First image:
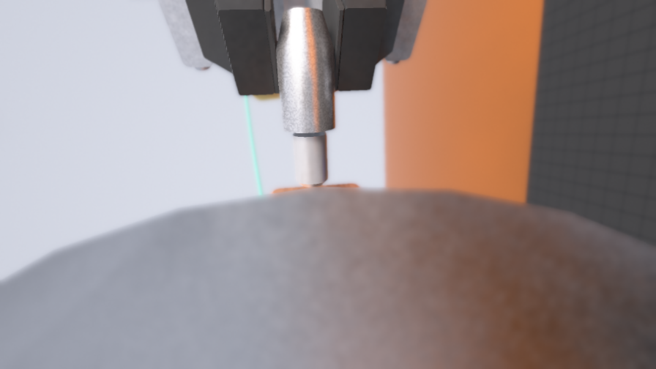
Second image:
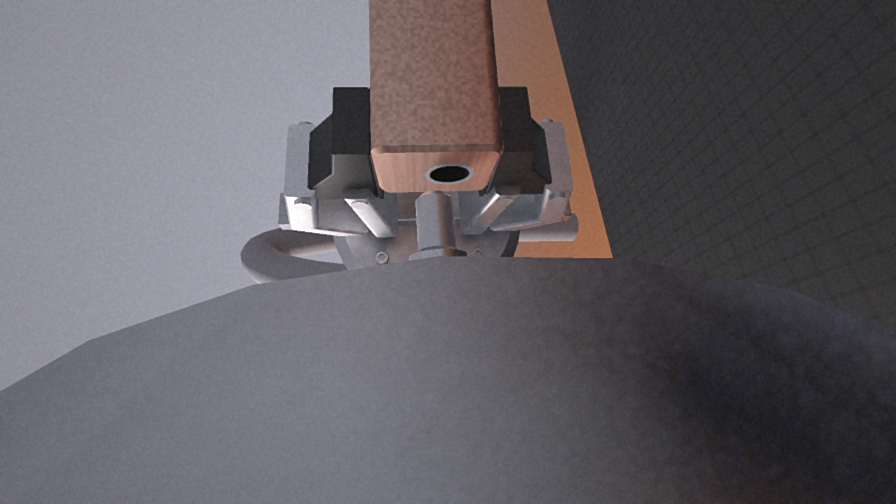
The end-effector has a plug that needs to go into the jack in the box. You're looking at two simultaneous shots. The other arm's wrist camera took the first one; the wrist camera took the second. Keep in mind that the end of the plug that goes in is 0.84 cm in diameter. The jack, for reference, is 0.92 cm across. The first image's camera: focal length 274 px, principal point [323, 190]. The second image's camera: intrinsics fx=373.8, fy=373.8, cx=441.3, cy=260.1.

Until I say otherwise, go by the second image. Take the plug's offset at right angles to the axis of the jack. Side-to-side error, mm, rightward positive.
-3.7 mm

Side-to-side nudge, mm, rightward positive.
3.7 mm
